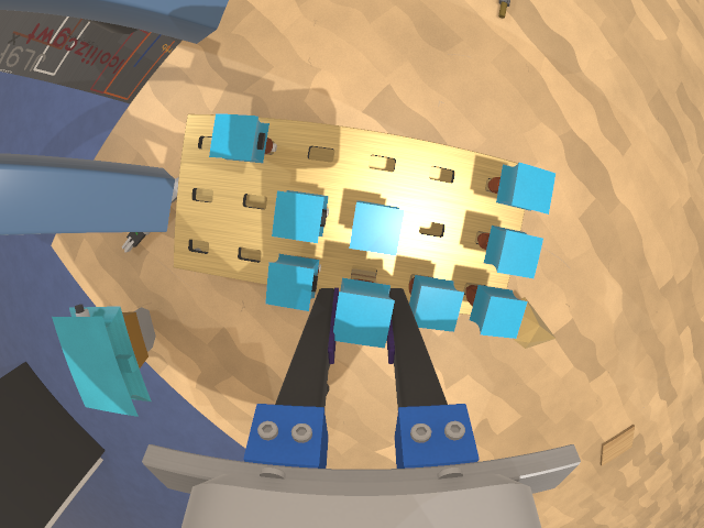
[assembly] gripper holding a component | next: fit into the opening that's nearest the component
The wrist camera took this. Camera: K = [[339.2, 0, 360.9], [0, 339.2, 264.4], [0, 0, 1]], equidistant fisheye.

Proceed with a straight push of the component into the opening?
Yes. It's lined up and straight, so push it straight in.

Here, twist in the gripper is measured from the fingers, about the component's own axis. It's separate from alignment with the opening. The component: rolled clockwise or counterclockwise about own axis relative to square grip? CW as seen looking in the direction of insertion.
clockwise
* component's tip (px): (363, 273)
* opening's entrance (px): (363, 272)
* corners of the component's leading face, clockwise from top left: (357, 269), (370, 271), (369, 277), (356, 275)
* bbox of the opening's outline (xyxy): [350, 264, 377, 281]
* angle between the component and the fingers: 18°
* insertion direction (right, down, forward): [0.00, -0.23, 0.97]

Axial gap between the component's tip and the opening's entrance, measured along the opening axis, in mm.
Can't tell exactly from nearly end-on: roughly 0 to 9 mm. A side view would help.
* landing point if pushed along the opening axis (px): (363, 272)
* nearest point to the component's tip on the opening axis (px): (364, 273)
